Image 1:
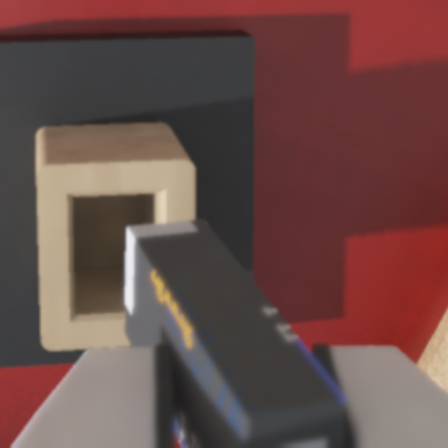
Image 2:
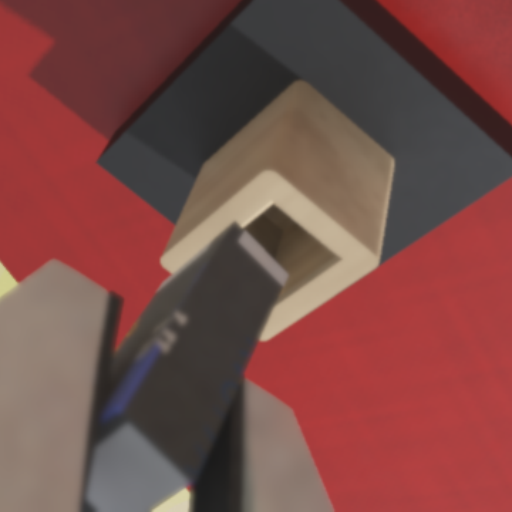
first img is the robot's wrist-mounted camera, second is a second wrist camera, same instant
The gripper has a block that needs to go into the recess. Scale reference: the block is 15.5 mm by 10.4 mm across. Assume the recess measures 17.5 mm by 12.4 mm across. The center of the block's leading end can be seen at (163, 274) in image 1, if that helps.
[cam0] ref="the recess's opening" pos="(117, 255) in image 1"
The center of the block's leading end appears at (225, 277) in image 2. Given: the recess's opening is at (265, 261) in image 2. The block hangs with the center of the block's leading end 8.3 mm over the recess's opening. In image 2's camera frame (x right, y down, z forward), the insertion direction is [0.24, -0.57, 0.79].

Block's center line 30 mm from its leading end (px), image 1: (246, 405)
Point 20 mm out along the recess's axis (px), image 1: (130, 310)
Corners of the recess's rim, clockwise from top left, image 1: (72, 197), (161, 193), (162, 312), (74, 317)
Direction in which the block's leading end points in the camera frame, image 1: [-0.29, -0.27, 0.92]
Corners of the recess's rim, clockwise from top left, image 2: (198, 265), (272, 205), (336, 258), (259, 312)
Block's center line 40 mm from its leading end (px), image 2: (114, 468)
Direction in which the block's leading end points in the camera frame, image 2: [0.28, -0.37, 0.88]
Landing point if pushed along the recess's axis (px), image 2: (238, 239)
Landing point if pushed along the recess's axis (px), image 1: (155, 254)
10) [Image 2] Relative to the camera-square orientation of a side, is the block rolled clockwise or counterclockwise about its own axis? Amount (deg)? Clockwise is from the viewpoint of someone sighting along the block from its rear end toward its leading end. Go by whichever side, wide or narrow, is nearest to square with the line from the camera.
Clockwise, 17°
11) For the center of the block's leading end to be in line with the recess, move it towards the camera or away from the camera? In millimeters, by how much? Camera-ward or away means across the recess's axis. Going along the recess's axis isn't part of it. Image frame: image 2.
Away, 2.4 mm
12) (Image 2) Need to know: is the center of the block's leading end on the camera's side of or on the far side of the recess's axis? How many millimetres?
Camera's side, 2.4 mm
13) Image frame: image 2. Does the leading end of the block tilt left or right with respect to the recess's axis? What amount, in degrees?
Right, 6°
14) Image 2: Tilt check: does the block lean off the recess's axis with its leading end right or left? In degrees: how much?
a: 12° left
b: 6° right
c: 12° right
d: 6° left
b
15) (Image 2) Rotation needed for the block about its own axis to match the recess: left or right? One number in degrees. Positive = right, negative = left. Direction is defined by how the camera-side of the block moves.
-1
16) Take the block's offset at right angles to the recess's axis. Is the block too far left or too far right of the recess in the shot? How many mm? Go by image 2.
Left, 4.8 mm
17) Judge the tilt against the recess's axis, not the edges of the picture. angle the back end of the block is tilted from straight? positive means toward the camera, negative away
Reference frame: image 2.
+12°
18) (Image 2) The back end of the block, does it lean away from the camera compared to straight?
No
